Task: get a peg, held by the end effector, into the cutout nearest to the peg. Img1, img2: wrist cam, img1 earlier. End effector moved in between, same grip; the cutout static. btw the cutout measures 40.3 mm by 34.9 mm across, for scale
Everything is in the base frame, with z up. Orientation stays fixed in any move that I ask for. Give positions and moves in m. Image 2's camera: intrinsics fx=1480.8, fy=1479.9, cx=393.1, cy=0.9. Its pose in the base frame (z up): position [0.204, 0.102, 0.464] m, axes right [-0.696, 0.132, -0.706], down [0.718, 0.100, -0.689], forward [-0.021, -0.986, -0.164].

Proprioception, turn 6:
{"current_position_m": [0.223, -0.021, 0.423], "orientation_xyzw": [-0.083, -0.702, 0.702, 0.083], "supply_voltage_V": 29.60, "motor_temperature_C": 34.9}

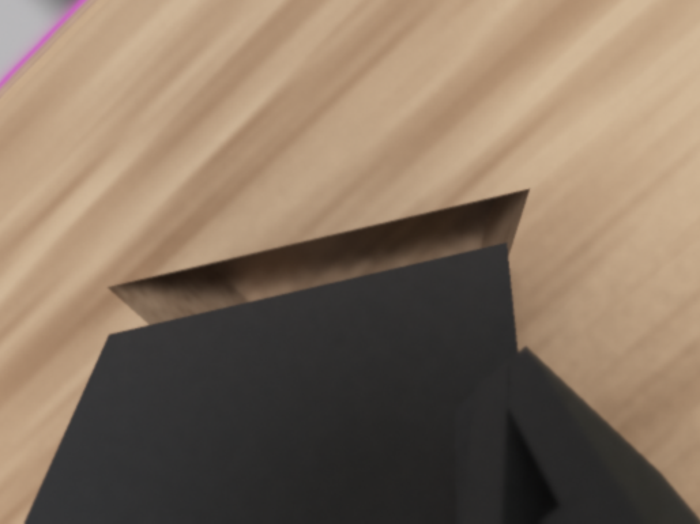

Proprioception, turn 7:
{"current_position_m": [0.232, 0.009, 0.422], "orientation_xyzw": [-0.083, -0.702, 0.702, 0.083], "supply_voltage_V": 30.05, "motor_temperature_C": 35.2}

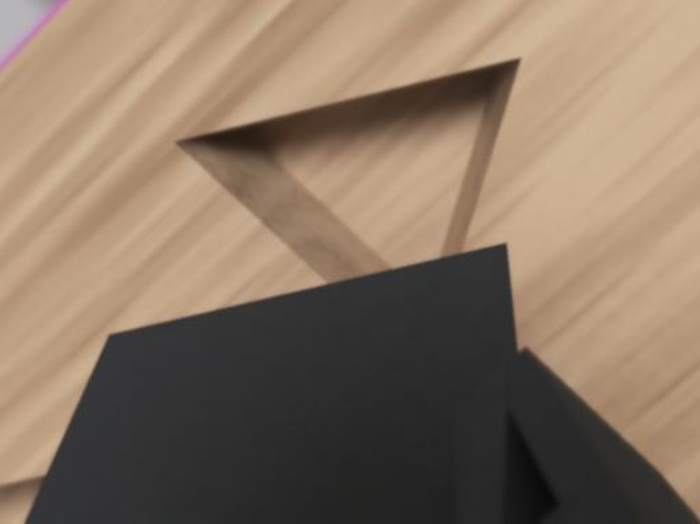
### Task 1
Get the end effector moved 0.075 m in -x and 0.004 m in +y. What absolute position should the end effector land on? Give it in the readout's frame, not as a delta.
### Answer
[0.157, 0.013, 0.422]

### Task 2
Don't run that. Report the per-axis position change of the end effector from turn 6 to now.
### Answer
[0.009, 0.030, -0.001]

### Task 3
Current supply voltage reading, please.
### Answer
30.05 V
